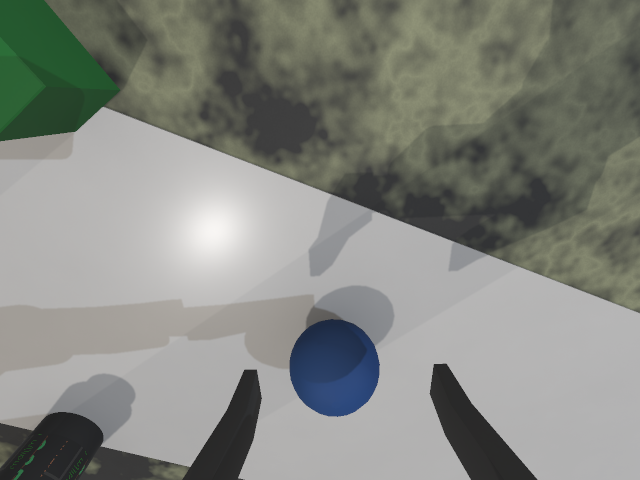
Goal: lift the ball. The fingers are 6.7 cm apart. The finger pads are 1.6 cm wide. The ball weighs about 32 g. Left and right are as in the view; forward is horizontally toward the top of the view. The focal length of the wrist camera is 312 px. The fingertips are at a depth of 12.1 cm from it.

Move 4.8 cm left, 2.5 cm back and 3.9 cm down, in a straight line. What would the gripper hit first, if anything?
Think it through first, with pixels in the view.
Path of the gripper's tip: (345, 381) to (248, 355)
Height above the table: 5.8 cm to 1.8 cm
After 3.1 cm, a finger hits the ball at (365, 378).
Answer: The ball

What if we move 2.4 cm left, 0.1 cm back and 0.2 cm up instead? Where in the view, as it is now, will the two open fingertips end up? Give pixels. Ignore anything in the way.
(196, 389) and (369, 384)

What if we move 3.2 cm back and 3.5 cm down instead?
(275, 374) and (401, 370)
